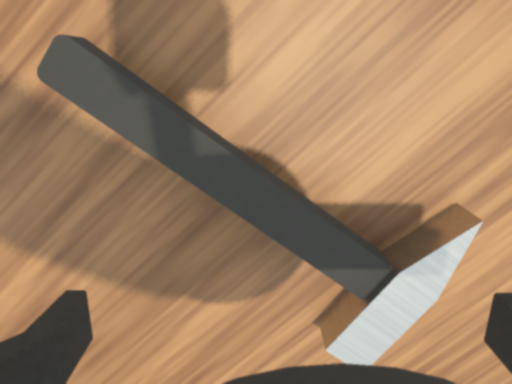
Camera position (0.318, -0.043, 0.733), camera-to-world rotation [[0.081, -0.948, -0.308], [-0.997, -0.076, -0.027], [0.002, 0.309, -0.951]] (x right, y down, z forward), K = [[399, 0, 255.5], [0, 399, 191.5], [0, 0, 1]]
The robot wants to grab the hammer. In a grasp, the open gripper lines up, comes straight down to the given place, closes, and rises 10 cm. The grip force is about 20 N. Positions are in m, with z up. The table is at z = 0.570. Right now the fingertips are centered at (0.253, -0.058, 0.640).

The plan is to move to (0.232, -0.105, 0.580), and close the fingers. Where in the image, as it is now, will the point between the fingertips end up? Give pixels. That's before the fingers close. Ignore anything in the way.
(382, 281)

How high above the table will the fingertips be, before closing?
0.010 m

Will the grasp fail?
No.

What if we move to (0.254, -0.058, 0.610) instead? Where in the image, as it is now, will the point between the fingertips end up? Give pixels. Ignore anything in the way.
(283, 260)

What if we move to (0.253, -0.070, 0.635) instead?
(330, 309)
